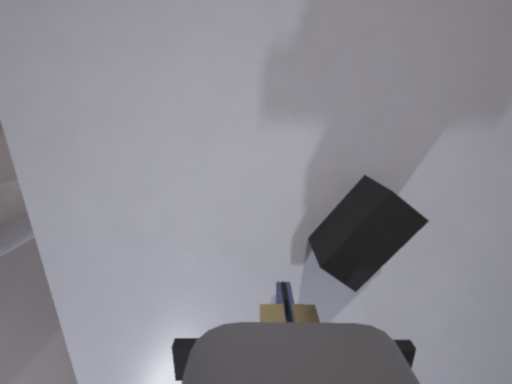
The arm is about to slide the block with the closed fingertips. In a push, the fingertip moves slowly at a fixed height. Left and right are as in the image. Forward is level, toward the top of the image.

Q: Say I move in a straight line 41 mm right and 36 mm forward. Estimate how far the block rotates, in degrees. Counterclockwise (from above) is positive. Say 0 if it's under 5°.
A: 23
